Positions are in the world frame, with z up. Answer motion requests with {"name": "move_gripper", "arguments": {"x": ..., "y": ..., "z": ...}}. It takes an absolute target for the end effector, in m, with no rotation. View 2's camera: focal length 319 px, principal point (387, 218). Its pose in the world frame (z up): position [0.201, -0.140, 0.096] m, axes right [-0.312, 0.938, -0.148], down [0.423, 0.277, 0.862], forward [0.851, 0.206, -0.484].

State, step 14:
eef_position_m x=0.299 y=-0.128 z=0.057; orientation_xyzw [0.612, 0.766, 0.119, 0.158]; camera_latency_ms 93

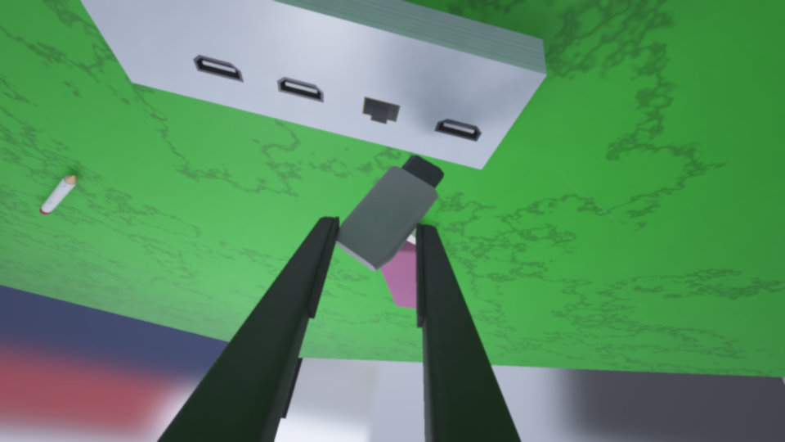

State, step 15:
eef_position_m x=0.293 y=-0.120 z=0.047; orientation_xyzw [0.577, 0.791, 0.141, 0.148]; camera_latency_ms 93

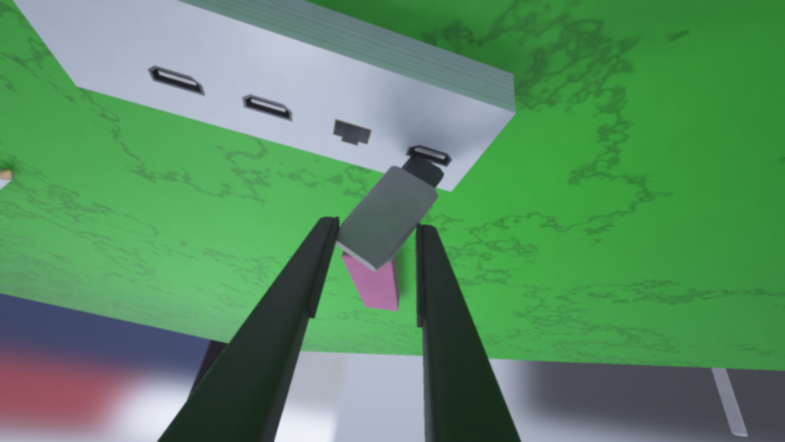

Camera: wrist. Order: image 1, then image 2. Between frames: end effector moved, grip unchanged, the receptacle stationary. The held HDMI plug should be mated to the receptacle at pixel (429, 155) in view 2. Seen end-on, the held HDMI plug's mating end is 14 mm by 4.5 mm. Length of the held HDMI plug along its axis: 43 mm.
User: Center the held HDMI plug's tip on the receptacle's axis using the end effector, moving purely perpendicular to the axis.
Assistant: {"name": "move_gripper", "arguments": {"x": 0.292, "y": -0.120, "z": 0.047}}
